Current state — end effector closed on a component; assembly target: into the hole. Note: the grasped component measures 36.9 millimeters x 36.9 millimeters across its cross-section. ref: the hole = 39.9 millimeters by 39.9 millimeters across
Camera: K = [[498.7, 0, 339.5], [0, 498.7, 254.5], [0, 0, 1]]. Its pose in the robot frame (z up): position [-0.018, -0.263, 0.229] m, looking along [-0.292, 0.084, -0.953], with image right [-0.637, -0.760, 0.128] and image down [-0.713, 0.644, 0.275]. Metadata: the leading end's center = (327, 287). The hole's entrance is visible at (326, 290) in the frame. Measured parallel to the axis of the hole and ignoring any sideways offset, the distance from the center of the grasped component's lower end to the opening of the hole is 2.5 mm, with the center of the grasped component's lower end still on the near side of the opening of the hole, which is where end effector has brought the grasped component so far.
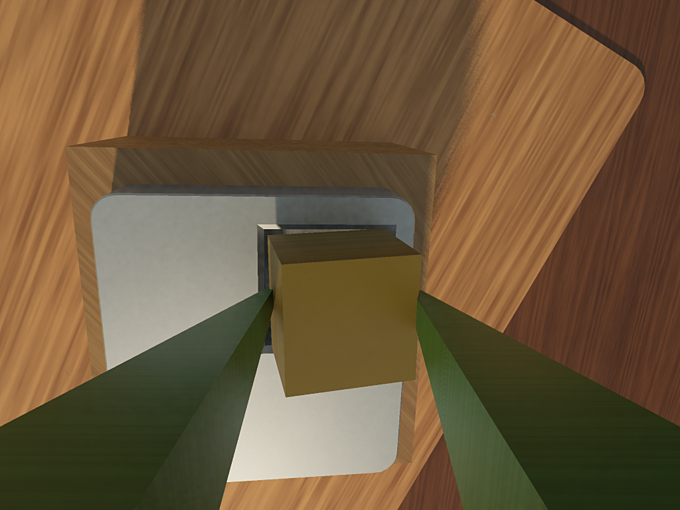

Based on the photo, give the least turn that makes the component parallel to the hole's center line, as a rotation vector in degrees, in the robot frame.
[-5, 5, 0]

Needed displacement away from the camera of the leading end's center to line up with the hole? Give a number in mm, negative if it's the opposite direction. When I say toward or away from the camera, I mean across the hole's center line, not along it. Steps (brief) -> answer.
Leading end at (327, 287), hole at (326, 290)
Gap along the axis ≈ 2.5 mm
Pushed straight in, it lands at (326, 285)
Its miss has a component of 4.9 px toward the camera
Scale that way ≈ 2.88 px/mm
Offset = 4.9 / 2.88 = 1.7 mm
Final answer: 1.7

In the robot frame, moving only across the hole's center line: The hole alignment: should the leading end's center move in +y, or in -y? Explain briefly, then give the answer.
Move right ≈ -0.6 mm, along [-0.42, -0.91, 0.00]
Move away from the camera ≈ 1.7 mm, along [-0.91, 0.42, 0.00]
y: -0.6 × -0.91 + 1.7 × 0.42 = 1.3 mm
Final answer: +y

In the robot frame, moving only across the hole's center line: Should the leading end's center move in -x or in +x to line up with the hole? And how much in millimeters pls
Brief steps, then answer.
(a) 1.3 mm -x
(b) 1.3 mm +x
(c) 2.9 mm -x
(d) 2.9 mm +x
Move right ≈ -0.6 mm, along [-0.42, -0.91, 0.00]
Move away from the camera ≈ 1.7 mm, along [-0.91, 0.42, 0.00]
x: -0.6 × -0.42 + 1.7 × -0.91 = -1.3 mm
Final answer: a

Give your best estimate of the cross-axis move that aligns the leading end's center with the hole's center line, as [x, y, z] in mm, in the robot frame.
[-1.3, 1.2, 0.0]

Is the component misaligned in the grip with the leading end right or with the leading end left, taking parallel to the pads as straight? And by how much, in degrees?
Left, 15°

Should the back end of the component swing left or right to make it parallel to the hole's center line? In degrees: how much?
Left, 7°

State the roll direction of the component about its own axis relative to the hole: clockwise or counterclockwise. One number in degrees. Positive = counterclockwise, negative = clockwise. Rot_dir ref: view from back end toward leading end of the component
2

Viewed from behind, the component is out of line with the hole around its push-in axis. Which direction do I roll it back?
Clockwise

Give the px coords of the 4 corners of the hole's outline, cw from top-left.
(263, 230), (390, 230), (383, 344), (264, 348)

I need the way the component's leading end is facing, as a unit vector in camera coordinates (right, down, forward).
[-0.25, -0.27, 0.93]

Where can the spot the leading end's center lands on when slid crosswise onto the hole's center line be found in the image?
(327, 293)
